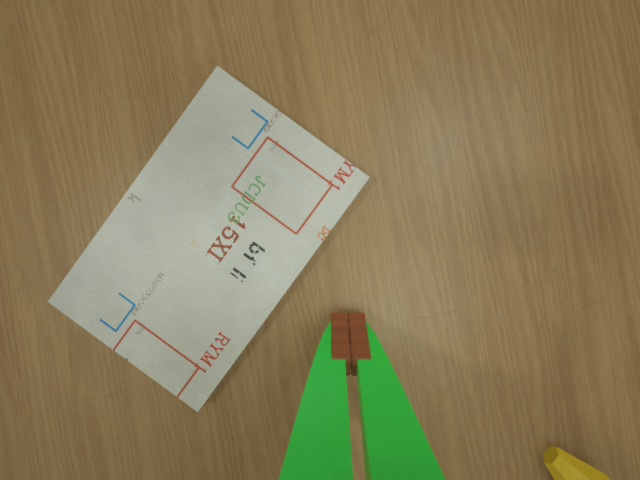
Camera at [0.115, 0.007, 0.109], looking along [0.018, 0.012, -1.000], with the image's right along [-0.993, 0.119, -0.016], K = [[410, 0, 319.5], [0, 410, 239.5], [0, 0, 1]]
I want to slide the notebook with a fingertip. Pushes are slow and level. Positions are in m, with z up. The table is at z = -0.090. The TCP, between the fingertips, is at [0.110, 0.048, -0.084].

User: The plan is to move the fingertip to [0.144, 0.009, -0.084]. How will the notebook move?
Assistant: It slides, and turns counterclockwise by about 10° (seen from above).

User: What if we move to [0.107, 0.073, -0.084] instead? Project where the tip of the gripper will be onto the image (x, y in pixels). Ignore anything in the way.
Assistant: [360, 371]

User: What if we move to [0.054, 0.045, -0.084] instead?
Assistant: [465, 300]

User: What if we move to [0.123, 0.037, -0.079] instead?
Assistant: [317, 301]
